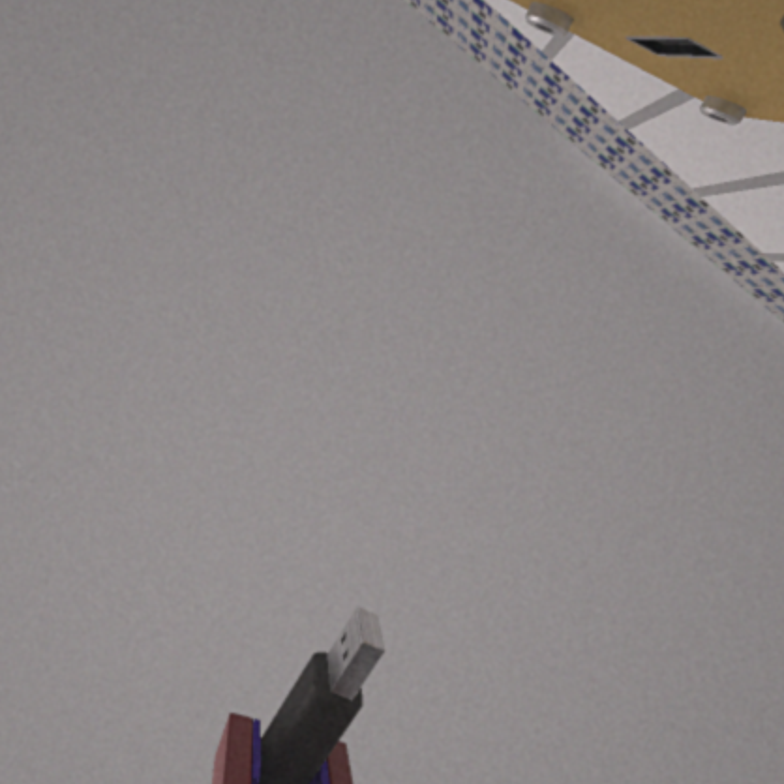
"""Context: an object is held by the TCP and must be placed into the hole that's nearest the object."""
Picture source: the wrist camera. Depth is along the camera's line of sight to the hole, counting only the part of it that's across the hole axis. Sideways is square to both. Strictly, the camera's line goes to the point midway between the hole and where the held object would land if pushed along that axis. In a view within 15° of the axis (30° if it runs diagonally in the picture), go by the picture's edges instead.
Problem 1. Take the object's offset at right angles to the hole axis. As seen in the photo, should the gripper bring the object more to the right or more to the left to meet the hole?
It should bring it more to the left.
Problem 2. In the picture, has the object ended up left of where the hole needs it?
No
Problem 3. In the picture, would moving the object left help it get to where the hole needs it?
Yes
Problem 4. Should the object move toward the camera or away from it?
away
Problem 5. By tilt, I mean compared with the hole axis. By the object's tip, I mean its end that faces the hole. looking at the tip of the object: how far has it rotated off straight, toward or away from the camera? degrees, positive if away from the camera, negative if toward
+8°
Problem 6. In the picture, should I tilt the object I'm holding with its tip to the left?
Yes
